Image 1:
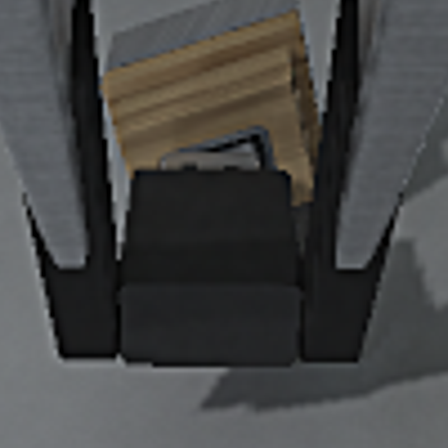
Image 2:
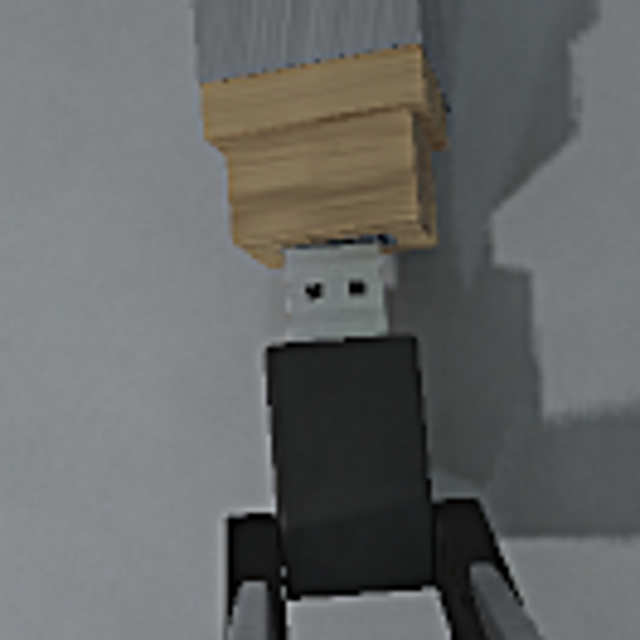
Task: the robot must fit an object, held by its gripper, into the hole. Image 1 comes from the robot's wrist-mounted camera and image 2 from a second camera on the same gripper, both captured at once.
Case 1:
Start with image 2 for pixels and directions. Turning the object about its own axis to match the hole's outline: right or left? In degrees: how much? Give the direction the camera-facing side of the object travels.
Left, 17°
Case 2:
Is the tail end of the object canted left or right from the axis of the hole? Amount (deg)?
0°
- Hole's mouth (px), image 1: x=217, y=167
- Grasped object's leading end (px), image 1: x=210, y=169
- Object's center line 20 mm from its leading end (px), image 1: x=210, y=233
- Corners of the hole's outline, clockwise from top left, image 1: x=164, y=161, x=260, y=132, x=270, y=172, x=176, y=200
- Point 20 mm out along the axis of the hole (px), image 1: x=217, y=231
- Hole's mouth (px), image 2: x=338, y=246
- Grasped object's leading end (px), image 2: x=331, y=248
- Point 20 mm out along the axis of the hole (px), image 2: x=350, y=406
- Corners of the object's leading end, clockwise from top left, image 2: x=283, y=247, x=380, y=240, x=377, y=249, x=282, y=256
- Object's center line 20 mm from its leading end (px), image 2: x=344, y=408
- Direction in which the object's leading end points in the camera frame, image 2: [-0.08, -0.99, 0.06]
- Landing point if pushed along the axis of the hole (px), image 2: x=330, y=247
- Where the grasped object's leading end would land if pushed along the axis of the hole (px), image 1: x=210, y=168
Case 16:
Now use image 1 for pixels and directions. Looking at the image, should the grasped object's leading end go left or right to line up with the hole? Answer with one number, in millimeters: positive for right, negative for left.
0.9
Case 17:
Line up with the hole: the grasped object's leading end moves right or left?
Right
